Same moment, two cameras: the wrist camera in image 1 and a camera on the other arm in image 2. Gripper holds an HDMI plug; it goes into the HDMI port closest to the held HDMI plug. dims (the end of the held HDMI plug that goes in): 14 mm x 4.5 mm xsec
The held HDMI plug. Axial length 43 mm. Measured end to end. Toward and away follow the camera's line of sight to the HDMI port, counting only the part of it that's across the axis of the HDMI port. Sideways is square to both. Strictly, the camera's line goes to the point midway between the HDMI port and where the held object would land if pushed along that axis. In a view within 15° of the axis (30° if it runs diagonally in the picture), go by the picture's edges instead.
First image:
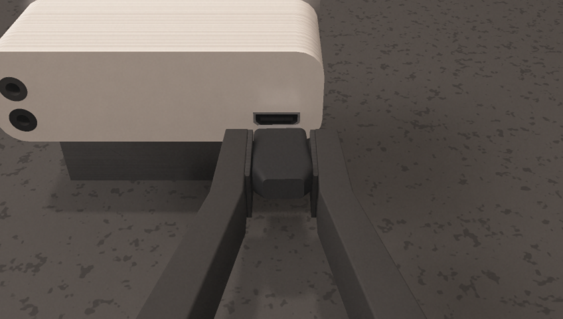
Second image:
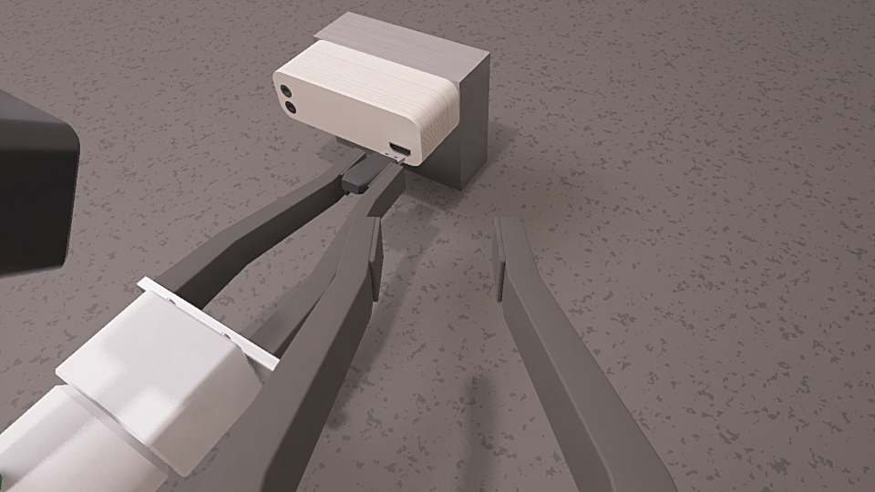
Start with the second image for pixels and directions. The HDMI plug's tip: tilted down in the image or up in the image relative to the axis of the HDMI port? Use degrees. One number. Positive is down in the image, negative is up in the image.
7
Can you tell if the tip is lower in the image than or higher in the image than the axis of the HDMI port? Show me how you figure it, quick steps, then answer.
Tip at [395, 156], HDMI port at [400, 149]
Gap along the axis ≈ 6.3 mm
Pushed straight in, it lands at [401, 150]
Its miss has a component of 1.2 px down in the image
Scale that way ≈ 1.71 px/mm
Offset = 1.2 / 1.71 = 0.7 mm
Answer: lower
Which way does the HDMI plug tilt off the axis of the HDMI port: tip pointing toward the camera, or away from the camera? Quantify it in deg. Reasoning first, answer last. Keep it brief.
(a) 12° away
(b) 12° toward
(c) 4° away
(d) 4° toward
If it were straight, the HDMI plug would be seen about 54° from end-on
It's seen about 42° from end-on
Its back end leans 54 - 42 = 12° toward the camera, so its tip points away from the camera
Answer: a
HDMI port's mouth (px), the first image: [276, 120]
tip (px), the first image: [279, 130]
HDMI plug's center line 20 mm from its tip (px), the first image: [280, 154]
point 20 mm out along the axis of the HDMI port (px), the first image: [276, 155]
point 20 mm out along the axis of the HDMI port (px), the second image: [380, 169]
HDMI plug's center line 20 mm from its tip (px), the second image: [375, 169]
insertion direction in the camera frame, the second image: [0.53, -0.66, 0.53]
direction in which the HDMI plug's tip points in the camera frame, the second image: [0.50, -0.49, 0.71]
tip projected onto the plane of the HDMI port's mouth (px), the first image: [279, 120]
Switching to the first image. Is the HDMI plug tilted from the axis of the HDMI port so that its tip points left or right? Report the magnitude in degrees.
left, 2°
